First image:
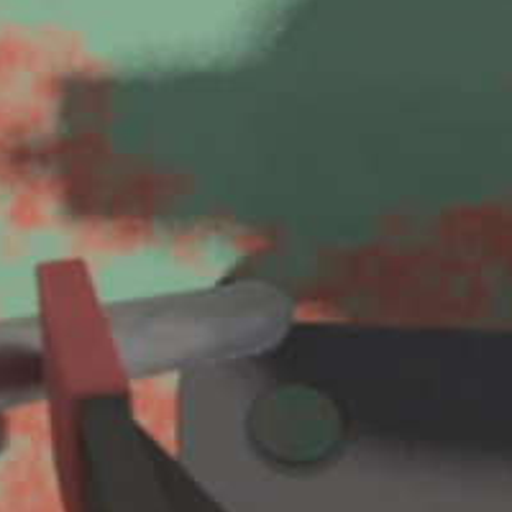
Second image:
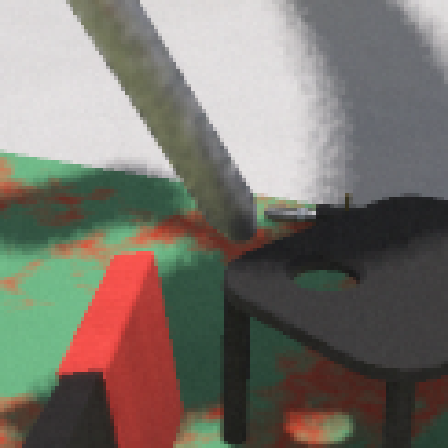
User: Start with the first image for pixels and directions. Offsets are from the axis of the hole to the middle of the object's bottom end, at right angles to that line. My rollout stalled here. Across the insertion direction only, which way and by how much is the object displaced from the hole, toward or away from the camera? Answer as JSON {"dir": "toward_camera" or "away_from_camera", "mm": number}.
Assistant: {"dir": "toward_camera", "mm": 18.6}
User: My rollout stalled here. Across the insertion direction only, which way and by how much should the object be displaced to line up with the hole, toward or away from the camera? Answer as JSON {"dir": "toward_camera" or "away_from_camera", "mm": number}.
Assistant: {"dir": "away_from_camera", "mm": 18.6}
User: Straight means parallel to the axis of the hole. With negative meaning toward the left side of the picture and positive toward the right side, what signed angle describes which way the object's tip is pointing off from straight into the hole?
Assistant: +28°
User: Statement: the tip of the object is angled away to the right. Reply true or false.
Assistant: true
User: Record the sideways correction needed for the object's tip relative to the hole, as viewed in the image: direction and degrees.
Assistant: Left, 28°
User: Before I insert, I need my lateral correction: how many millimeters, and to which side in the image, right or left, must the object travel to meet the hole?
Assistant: 3.8 mm, right
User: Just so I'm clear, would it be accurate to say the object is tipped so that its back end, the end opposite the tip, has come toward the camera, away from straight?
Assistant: Yes
